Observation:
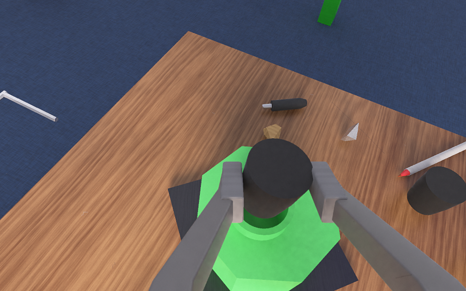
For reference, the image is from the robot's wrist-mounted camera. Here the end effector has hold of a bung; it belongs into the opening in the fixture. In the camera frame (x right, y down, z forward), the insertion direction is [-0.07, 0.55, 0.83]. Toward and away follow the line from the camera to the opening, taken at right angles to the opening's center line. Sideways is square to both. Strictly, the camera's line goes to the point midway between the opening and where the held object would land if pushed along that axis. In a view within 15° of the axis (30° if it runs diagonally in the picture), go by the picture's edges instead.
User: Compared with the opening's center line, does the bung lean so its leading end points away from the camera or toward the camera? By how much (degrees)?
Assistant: 4° toward
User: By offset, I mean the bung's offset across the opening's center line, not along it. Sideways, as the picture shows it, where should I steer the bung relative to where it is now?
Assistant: Further right
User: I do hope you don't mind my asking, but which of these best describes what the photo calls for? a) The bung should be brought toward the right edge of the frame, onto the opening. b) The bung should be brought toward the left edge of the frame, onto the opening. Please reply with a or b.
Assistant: a
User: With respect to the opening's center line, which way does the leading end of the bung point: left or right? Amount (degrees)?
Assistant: 6° left
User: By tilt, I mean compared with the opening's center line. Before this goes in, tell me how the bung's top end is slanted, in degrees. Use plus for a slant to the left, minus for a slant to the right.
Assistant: -6°
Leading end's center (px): (262, 195)
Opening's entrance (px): (262, 202)
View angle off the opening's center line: 24°
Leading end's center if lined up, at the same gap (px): (264, 195)
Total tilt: 7°
